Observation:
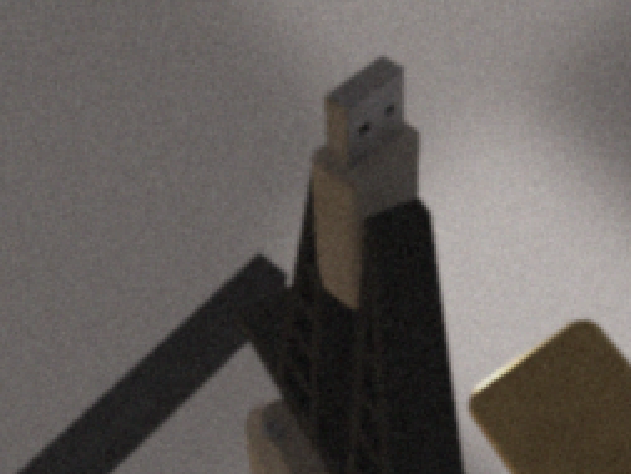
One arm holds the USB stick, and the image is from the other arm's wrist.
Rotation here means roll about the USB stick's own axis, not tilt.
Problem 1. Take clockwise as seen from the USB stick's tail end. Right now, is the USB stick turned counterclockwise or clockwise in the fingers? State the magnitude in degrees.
Clockwise, 18 deg

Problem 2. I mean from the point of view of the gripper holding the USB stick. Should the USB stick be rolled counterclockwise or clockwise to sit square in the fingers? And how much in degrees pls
Counterclockwise, 18 deg
